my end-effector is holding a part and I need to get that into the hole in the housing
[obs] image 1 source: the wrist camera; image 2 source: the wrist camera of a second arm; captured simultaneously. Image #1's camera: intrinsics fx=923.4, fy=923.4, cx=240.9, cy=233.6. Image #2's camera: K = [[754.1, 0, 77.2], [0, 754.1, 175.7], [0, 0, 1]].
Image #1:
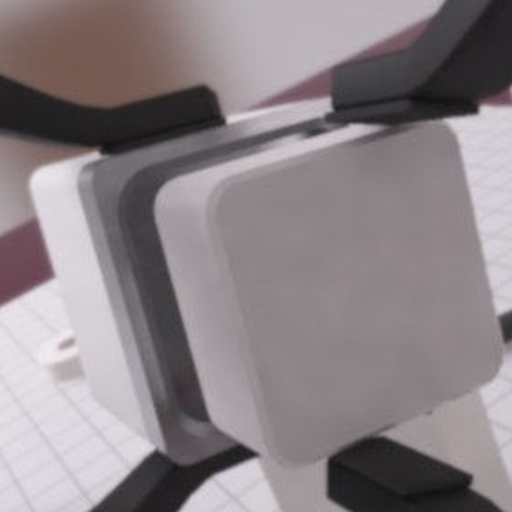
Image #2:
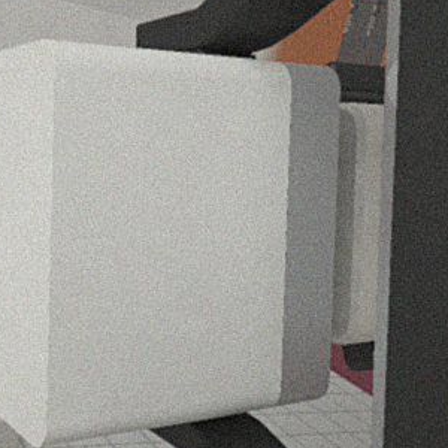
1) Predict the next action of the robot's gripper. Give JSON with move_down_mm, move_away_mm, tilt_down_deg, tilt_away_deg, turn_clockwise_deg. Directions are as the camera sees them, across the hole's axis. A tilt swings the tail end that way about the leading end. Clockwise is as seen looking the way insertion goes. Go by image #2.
{"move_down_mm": 0.5, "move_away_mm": 0.5, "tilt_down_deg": 0, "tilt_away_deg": 0, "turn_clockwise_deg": 0}
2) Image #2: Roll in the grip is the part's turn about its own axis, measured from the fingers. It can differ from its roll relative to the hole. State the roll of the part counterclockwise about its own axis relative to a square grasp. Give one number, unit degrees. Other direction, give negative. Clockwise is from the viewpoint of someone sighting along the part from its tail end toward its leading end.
16
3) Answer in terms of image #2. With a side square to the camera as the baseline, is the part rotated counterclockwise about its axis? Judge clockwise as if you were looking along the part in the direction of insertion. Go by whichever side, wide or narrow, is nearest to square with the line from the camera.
yes
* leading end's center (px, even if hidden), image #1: (296, 275)
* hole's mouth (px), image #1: (271, 273)
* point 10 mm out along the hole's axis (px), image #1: (301, 278)
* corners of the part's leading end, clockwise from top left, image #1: (152, 191), (369, 127), (420, 348), (218, 433)
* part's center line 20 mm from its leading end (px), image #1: (369, 288)
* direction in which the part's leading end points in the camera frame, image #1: [-0.41, -0.04, 0.91]
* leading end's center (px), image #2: (273, 215)
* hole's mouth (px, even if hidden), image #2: (226, 220)
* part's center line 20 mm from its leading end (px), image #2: (358, 213)
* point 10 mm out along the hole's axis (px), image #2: (273, 218)
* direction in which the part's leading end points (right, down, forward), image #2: [-0.89, 0.00, -0.45]
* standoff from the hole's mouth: 9 mm
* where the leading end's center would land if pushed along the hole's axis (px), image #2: (228, 216)
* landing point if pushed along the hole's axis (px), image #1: (267, 270)
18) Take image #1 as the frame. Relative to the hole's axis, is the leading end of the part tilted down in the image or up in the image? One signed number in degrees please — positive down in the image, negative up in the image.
0
